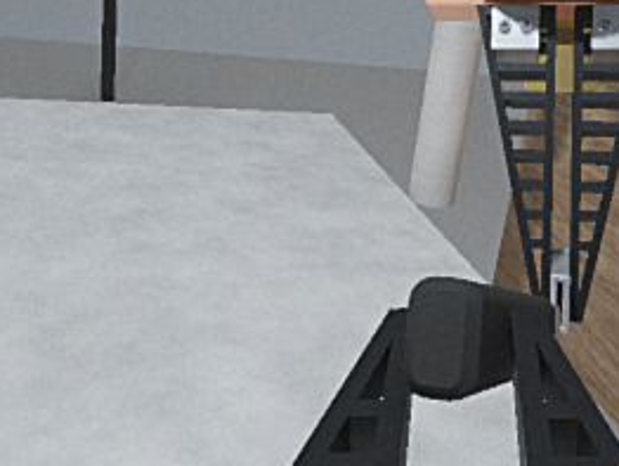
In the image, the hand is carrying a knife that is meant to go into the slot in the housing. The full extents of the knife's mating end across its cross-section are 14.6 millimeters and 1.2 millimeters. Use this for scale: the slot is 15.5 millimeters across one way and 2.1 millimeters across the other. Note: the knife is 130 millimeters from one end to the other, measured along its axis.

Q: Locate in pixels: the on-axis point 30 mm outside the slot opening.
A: [560, 335]
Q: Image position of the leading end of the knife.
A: [560, 331]
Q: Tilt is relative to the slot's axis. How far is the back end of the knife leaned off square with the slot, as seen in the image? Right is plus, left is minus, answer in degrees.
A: -8°
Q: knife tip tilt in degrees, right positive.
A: 8
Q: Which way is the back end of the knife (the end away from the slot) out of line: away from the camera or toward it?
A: Toward it
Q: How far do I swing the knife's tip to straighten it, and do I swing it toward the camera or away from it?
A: 19°, toward the camera
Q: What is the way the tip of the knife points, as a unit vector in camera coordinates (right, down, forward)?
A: [0.28, 0.20, 0.94]
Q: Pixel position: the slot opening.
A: [559, 304]
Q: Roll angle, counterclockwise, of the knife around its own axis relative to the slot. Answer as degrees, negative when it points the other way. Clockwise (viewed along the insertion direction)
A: -1
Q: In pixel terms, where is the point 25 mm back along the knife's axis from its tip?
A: [547, 332]
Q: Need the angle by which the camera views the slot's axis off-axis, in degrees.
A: 17
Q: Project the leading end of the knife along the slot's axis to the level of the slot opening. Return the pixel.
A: [559, 304]
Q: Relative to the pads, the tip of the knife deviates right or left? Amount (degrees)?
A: 15° right
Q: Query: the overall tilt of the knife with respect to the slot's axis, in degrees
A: 20
